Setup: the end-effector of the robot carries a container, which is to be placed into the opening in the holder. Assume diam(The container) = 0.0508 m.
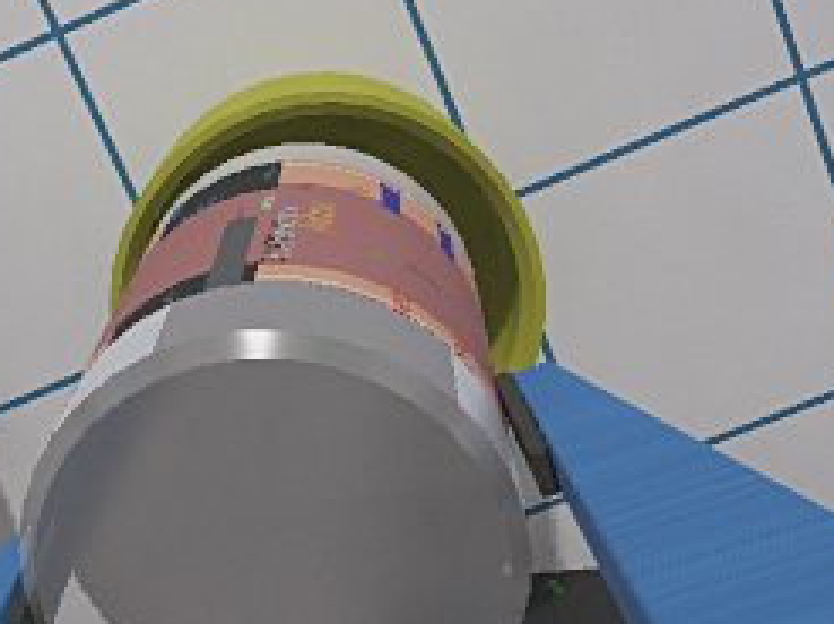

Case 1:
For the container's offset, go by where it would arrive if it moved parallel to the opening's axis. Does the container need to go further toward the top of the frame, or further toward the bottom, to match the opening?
Further toward the bottom
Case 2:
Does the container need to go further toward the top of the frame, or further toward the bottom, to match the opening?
Further toward the bottom
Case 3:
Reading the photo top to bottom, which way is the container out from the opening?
Toward the top
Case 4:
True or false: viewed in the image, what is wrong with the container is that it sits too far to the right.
False
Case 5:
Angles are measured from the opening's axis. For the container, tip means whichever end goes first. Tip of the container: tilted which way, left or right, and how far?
3° to the right
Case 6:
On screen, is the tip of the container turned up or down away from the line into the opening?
up
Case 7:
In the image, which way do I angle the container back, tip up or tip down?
Tip down
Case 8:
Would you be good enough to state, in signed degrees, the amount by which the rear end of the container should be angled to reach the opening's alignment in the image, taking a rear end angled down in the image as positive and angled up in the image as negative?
-6°
